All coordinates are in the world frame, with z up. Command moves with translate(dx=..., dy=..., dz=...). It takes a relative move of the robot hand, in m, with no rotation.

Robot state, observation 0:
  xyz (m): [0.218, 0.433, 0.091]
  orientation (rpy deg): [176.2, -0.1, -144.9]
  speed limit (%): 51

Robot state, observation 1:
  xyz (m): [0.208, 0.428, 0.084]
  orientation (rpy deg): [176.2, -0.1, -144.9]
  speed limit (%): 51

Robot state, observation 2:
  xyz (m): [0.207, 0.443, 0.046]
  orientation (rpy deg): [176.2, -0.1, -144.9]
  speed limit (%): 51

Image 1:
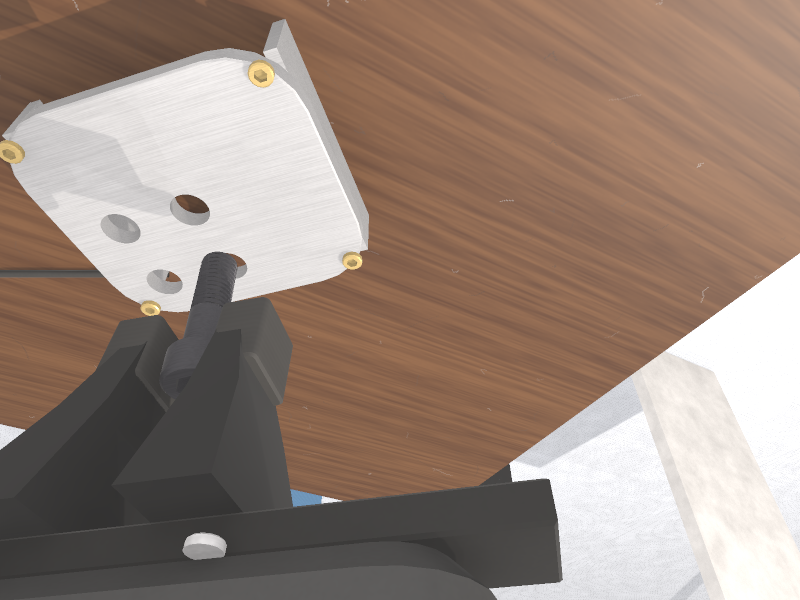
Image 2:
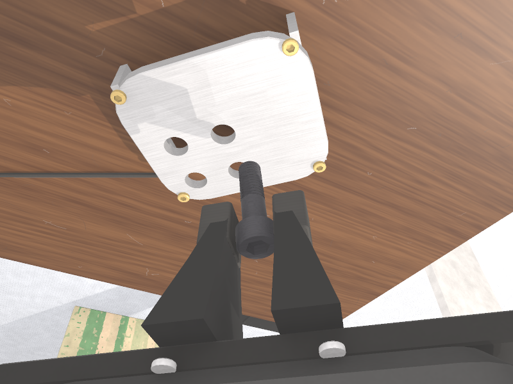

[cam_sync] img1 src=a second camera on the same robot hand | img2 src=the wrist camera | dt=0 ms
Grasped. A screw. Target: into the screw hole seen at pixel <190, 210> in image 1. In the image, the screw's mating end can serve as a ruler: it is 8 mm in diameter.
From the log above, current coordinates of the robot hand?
[0.207, 0.443, 0.046]
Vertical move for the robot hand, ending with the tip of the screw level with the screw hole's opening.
translate(dx=0.000, dy=0.000, dz=-0.016)
